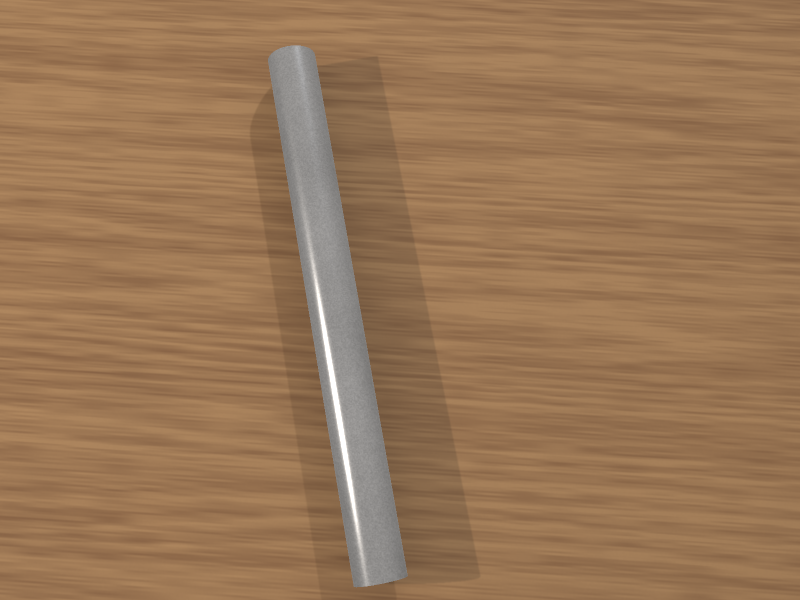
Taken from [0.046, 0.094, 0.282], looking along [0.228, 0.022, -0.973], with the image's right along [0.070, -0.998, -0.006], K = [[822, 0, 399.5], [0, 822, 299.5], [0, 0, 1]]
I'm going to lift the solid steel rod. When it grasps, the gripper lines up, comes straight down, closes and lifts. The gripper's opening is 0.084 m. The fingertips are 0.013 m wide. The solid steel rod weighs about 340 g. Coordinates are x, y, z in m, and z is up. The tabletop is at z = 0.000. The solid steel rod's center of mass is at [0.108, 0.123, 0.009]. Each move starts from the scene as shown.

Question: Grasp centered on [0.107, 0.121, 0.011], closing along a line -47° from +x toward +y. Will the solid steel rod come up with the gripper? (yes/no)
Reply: no

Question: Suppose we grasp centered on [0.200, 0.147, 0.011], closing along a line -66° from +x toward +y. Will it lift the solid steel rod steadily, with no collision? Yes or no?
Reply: No

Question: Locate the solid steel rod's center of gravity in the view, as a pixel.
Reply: [332, 300]

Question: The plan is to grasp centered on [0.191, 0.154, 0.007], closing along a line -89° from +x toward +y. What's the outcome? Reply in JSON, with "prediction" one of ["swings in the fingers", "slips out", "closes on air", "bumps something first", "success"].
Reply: {"prediction": "swings in the fingers"}

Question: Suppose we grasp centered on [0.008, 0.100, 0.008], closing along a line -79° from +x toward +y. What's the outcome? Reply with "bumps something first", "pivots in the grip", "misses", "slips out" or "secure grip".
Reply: misses

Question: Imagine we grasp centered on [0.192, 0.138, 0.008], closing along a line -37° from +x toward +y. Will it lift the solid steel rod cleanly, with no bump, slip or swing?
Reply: No.
